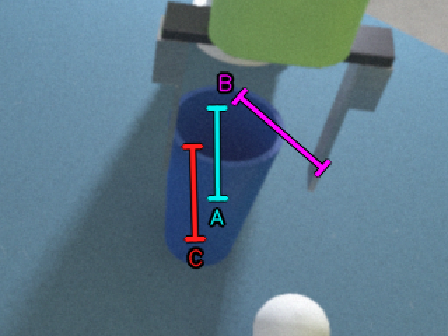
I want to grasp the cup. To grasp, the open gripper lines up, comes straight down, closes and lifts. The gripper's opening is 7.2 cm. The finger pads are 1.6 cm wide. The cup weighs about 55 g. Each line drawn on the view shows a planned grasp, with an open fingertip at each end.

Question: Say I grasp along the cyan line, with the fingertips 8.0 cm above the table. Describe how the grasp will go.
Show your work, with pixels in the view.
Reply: Open fingertips: (217, 198) and (217, 107)
Way in: clear.
The fingers overlap it by 2.1 cm from their tips.
Width at the pads: 6.2 cm
Once gripped, the pads press on it head-on.
Weight: about 55 g
Center of mass: (210, 188), 0.2 cm horizontally from the middle of where it's gripped
The pads can hold that.
Answer: It's held firmly, and lifts cleanly.
